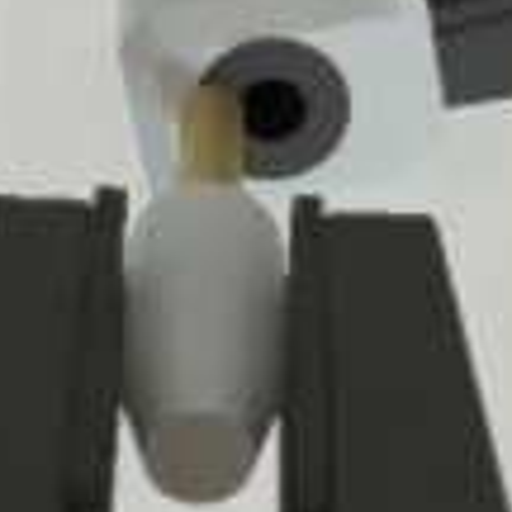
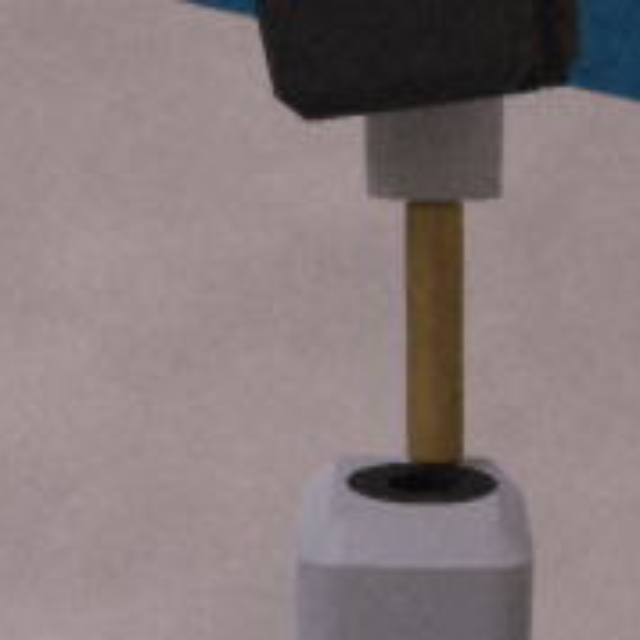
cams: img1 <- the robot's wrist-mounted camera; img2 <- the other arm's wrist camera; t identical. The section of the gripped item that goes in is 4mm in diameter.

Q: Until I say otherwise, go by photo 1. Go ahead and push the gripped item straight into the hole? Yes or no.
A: No. Swing the gripped item's tail end 3° right, pivoting on its tip. Move the gripped item 3.9 mm right and 0.7 mm away from the camera. Then slide it straight in.
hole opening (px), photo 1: [271, 109]
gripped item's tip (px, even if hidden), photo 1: [210, 109]
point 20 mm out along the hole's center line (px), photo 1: [292, 258]
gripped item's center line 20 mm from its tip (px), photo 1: [205, 267]
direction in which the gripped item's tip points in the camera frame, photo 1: [-0.04, -0.49, 0.87]
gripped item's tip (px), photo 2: [435, 464]
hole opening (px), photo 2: [422, 483]
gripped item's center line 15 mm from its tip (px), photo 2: [434, 242]
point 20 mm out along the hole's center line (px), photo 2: [425, 177]
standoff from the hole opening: 0.2 mm
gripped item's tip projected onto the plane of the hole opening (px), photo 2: [435, 468]
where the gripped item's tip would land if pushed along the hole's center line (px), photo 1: [210, 107]
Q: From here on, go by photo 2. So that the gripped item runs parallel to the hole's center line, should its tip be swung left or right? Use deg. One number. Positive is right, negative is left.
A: -1
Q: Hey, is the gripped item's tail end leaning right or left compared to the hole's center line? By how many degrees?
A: 1° left
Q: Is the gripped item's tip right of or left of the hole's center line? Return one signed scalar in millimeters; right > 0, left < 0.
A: 0.9
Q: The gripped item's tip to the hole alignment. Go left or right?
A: left
